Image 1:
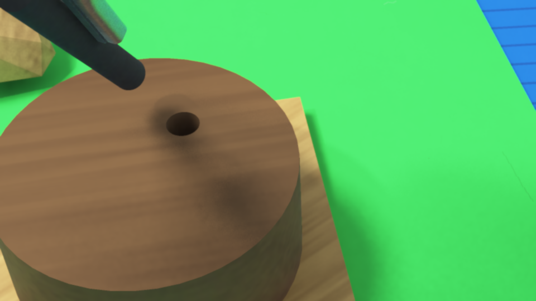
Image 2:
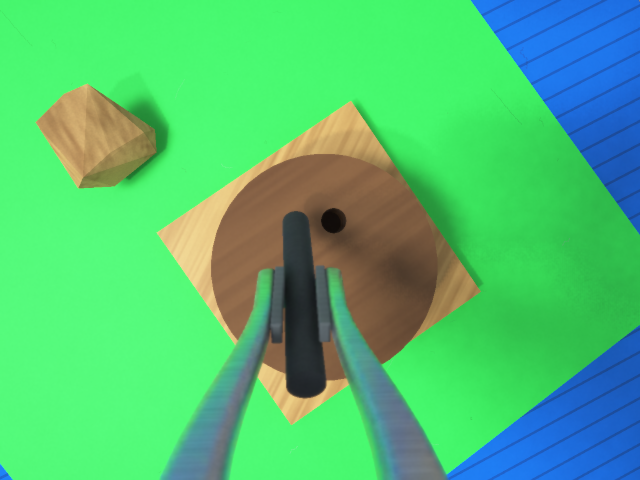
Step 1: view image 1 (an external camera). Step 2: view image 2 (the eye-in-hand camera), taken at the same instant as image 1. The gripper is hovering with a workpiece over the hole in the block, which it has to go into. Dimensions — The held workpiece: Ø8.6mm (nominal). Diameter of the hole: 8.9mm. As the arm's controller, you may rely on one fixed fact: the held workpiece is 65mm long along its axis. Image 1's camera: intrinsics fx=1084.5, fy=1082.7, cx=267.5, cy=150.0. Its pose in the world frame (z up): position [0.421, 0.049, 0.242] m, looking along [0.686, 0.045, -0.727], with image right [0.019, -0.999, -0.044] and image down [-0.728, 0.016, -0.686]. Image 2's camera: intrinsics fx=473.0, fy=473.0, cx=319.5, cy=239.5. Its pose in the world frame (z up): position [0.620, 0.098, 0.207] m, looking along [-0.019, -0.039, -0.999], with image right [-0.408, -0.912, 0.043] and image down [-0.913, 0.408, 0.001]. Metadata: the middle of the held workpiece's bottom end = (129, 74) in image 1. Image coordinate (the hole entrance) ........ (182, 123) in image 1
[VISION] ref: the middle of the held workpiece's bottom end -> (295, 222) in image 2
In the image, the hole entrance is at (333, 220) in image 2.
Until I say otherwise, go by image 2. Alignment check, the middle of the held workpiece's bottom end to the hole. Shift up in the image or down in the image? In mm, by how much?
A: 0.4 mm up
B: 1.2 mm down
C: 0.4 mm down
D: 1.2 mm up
D
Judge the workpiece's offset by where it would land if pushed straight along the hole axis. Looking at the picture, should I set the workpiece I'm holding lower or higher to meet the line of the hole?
higher
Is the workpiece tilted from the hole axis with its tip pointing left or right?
left
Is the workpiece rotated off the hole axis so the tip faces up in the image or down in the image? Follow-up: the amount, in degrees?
up, 33.6 degrees
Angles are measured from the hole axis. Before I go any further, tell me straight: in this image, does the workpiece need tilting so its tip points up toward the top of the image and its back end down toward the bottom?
No
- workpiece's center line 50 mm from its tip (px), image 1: (46, 14)
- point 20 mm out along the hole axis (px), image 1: (174, 67)
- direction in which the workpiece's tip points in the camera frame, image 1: [0.23, 0.19, 0.95]
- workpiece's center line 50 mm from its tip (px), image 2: (303, 333)
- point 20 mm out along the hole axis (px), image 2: (338, 218)
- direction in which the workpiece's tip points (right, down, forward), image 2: [-0.08, -0.55, 0.83]
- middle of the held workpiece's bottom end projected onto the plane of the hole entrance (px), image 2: (296, 223)
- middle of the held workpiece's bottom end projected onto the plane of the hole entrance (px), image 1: (136, 113)
